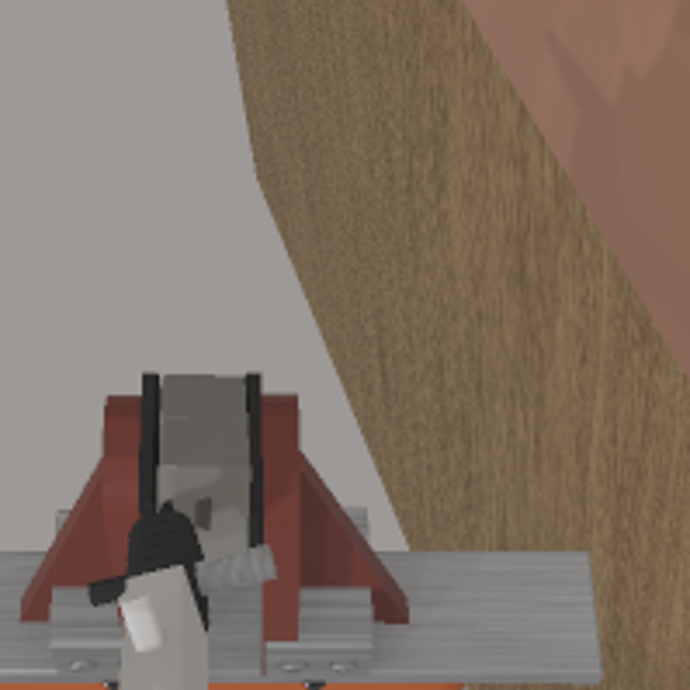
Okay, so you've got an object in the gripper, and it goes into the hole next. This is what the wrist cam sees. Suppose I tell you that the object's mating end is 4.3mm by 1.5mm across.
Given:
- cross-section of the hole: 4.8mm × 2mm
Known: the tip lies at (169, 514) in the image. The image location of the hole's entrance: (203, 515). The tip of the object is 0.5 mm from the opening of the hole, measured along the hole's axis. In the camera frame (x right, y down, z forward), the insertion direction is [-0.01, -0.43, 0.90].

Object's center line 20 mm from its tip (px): (167, 598)
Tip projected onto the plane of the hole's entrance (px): (169, 512)
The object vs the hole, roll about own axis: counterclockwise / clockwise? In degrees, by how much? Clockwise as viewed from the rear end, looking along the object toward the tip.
Hard to tell from this view: somewhere between 2° counterclockwise and 30° counterclockwise. A closer look or another angle would help.
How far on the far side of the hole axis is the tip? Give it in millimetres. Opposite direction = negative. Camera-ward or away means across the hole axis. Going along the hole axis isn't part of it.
0
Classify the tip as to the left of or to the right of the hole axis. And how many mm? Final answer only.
Left, 4 mm
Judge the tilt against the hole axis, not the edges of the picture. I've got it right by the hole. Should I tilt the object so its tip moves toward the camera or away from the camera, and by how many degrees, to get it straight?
Tip toward the camera, 5°
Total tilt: 5°
